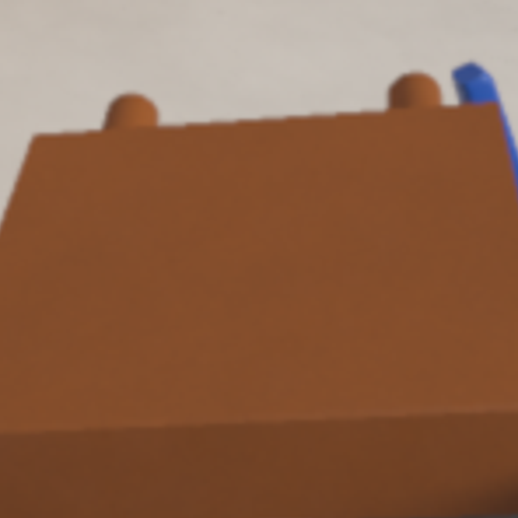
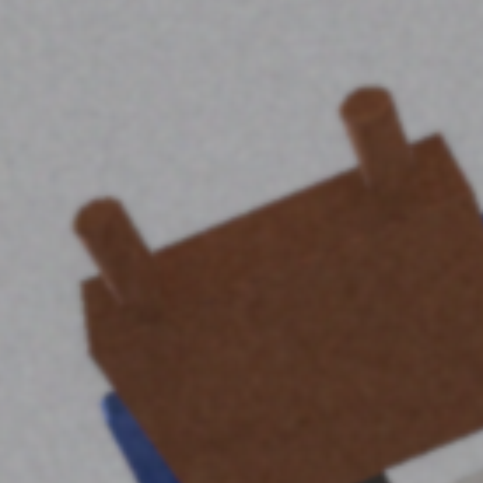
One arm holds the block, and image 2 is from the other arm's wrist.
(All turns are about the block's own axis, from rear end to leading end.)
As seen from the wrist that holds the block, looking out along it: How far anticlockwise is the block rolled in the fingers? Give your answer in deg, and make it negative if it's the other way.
6.8

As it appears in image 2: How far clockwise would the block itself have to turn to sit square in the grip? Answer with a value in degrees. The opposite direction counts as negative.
-6.8
